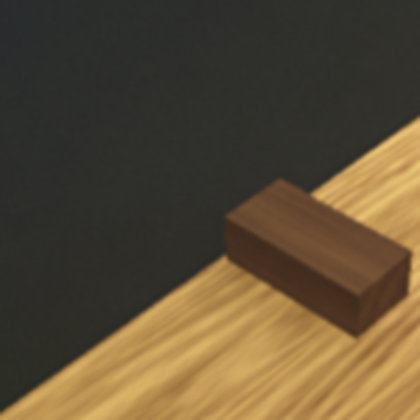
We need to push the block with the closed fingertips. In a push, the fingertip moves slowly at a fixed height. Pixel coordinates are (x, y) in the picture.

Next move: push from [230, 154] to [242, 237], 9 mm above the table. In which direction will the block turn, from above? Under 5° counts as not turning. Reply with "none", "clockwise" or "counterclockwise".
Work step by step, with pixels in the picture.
In the picture, it goes mostly down.
The center of mass is at [316, 255].
The push's line passes left of the center of mass.
Pushing down, left of the center of mass, turns it counterclockwise.
Answer: counterclockwise
